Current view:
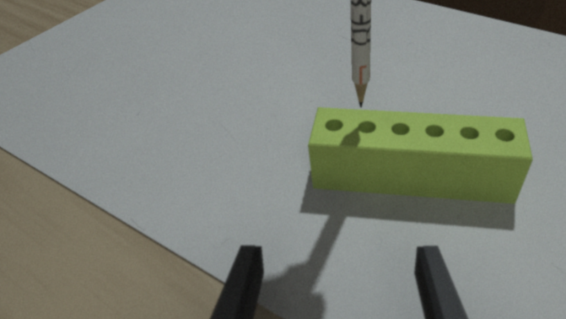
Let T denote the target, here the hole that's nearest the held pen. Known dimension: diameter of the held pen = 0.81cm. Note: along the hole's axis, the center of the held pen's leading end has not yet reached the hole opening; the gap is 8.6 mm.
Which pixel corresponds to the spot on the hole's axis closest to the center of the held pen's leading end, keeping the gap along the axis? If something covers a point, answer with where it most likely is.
[367, 112]
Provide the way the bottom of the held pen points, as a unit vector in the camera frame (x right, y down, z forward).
[0.04, 0.67, 0.75]
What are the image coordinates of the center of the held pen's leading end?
[360, 107]
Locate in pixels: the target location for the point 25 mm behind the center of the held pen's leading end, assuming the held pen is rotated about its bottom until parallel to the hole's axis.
[360, 61]
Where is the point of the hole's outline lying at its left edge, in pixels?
[358, 126]
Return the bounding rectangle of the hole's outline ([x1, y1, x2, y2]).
[358, 121, 375, 132]
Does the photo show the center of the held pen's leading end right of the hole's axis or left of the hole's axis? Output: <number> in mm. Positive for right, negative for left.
-3
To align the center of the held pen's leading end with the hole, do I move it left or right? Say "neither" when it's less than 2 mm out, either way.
right
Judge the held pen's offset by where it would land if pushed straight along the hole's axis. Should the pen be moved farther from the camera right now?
No
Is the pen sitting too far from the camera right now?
Yes
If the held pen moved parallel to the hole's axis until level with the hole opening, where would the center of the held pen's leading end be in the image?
[360, 121]
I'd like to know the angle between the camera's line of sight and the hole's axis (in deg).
49
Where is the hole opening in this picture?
[366, 126]
